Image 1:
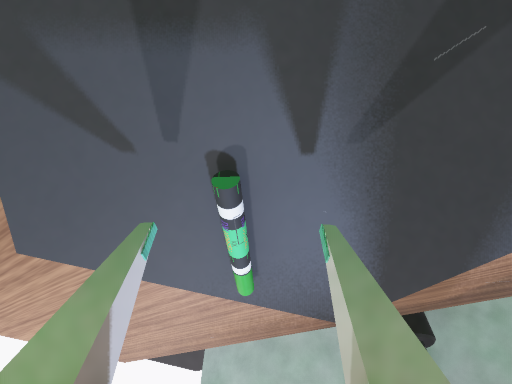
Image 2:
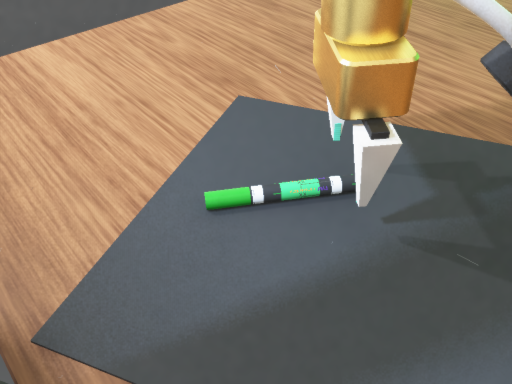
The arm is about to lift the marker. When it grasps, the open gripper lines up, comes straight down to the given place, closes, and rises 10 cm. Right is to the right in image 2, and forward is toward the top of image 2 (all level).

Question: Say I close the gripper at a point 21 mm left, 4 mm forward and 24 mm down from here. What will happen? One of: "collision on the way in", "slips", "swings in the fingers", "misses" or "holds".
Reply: holds
